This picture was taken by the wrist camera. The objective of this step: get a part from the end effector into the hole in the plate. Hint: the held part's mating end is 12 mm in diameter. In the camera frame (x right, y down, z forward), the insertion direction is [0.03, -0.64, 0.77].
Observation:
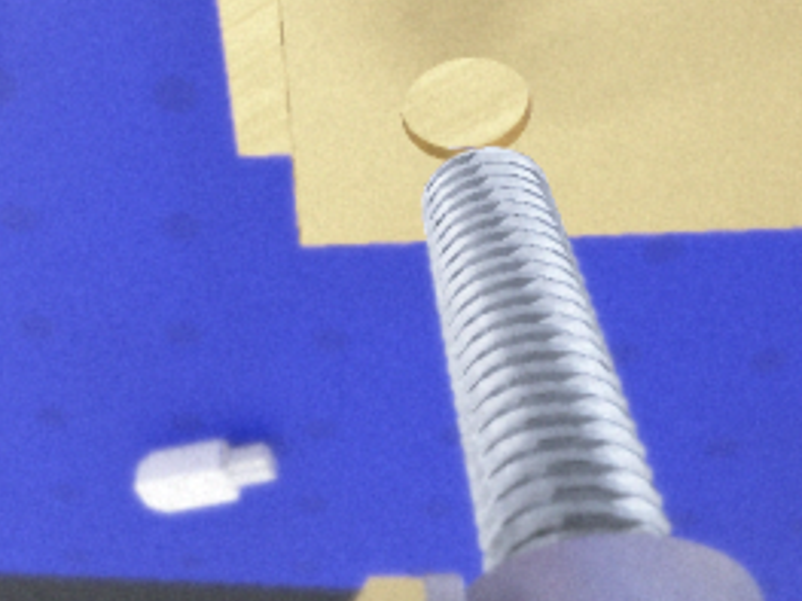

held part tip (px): (483, 196)
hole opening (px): (466, 111)
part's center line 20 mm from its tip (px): (524, 350)
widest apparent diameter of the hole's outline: 131 px
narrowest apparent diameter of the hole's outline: 102 px
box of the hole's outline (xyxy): [402, 57, 532, 161]
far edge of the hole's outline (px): (475, 160)
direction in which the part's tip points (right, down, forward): [0.00, -0.57, 0.82]
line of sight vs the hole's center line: 37°
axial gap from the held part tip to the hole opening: 13.6 mm
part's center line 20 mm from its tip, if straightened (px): (515, 366)
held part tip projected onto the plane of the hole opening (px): (467, 109)
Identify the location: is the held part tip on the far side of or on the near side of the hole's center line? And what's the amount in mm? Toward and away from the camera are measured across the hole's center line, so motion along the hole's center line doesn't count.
0.4 mm to the near side
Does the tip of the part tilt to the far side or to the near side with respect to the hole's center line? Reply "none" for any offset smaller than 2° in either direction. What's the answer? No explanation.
far side
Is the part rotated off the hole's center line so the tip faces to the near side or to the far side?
far side
